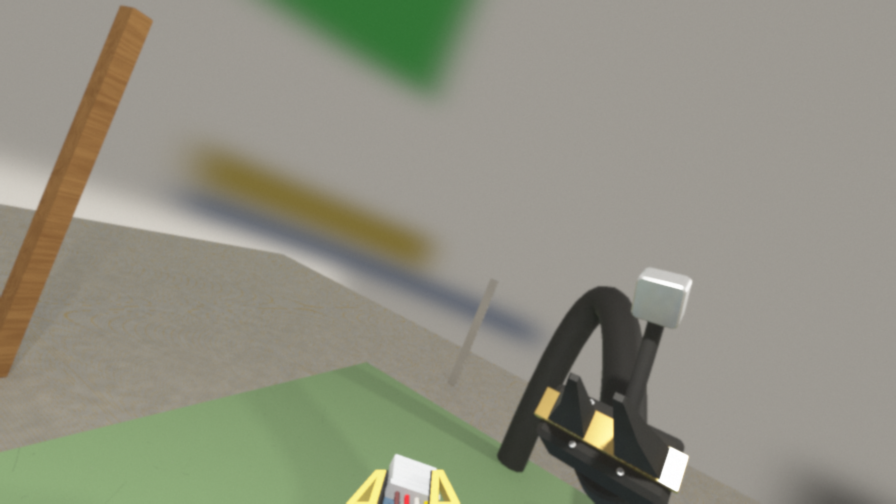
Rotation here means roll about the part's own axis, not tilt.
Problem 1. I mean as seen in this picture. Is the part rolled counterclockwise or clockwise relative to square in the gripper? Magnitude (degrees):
Clockwise, 26 degrees
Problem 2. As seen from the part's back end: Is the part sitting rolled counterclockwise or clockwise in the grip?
Clockwise
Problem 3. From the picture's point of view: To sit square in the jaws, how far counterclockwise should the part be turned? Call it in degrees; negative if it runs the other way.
26
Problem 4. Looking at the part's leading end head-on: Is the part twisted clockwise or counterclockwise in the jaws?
Counterclockwise
